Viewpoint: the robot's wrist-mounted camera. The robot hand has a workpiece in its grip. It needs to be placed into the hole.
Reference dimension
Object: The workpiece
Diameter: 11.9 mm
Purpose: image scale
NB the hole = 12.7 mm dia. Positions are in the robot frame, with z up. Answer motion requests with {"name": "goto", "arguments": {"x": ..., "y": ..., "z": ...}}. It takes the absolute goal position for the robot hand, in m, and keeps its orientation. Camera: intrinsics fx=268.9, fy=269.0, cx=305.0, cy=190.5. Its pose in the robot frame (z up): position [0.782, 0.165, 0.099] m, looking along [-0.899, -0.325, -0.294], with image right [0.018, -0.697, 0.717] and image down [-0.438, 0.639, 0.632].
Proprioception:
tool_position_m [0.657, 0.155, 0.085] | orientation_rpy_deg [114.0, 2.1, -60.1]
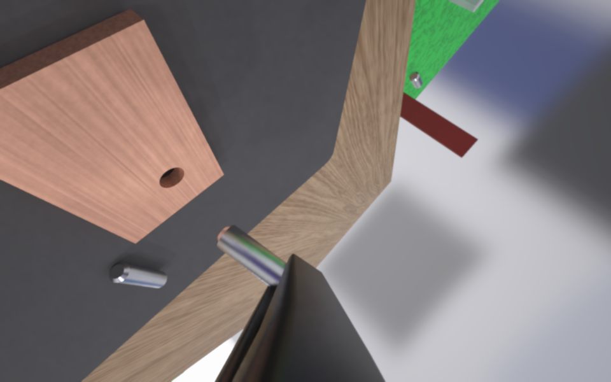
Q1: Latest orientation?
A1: [114.0, 2.1, -60.1]
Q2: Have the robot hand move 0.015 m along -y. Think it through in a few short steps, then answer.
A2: Now at [0.657, 0.155, 0.085]
Move by [0.000, -0.015, 0.000]
x: 0.657 + 0.000 = 0.657
y: 0.155 - 0.015 = 0.140
z: 0.085 + 0.000 = 0.085
Answer: {"name": "goto", "arguments": {"x": 0.657, "y": 0.140, "z": 0.085}}
